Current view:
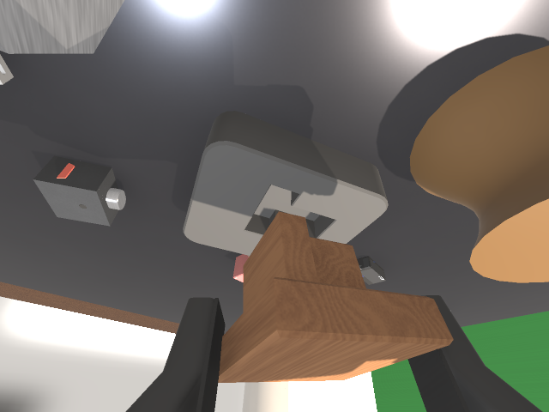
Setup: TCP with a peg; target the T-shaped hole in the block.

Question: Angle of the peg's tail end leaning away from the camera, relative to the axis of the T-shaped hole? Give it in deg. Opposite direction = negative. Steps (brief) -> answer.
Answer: If it were straight, the peg would be seen about 59° from end-on
It's seen about 58° from end-on
Its tail end leans 59 - 58 = 1° closer to the camera, so its leading end points farther from the camera
Answer: -1

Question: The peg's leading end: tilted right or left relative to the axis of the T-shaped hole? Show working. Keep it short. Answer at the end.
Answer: Leading end at (301, 246)
30 mm back along its center line: (316, 332)
If it were straight, that would be at (303, 333)
The difference has a component of 12.6 px right
At about 3.38 px/mm, that's 12.6 / 3.38 = 3.7 mm
Its tail end leans asin(3.7 / 30) = 7° that way, so its leading end points left
Answer: Left

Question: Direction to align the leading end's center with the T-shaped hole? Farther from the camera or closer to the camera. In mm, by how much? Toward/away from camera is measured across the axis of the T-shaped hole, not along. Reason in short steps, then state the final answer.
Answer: Leading end at (301, 246), T-shaped hole at (291, 220)
Gap along the axis ≈ 29.7 mm
Pushed straight in, it lands at (300, 189)
Its miss has a component of 31.7 px closer to the camera
Scale that way ≈ 1.33 px/mm
Offset = 31.7 / 1.33 = 23.8 mm
Answer: 23.8 mm farther

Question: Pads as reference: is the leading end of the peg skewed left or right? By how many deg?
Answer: 3° left
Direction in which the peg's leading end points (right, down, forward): [-0.08, -0.75, 0.66]
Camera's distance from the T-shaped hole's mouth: 13.6 cm
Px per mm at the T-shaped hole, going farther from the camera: 1.2
